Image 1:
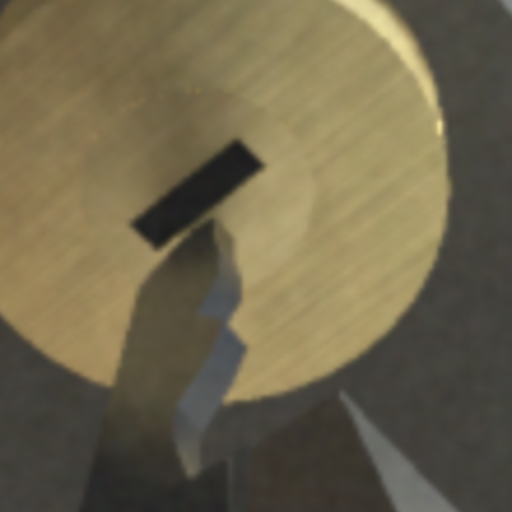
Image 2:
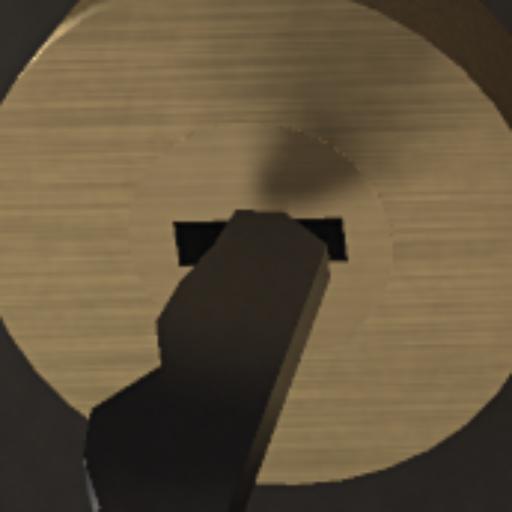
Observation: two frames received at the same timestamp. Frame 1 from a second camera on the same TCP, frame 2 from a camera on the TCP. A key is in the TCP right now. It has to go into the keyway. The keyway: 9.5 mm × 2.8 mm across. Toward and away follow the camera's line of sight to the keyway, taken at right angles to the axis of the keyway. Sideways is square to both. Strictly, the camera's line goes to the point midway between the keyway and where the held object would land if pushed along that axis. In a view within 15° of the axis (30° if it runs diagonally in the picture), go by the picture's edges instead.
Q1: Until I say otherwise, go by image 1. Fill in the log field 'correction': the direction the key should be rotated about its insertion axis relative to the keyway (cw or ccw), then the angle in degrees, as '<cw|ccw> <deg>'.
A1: ccw 3
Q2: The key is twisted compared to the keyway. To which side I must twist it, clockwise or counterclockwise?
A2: Counterclockwise
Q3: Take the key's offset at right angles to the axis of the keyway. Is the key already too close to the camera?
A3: No
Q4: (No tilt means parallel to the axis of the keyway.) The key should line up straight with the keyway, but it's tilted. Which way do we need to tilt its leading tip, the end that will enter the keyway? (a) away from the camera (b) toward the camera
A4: b
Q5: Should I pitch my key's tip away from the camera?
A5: No.
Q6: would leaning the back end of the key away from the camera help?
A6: yes
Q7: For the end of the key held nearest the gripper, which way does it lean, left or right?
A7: left
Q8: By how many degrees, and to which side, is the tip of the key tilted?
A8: 3° to the right
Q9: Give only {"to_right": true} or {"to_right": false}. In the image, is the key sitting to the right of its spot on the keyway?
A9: {"to_right": true}
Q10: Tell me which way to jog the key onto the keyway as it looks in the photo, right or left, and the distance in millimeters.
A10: Left, 1.0 millimeters
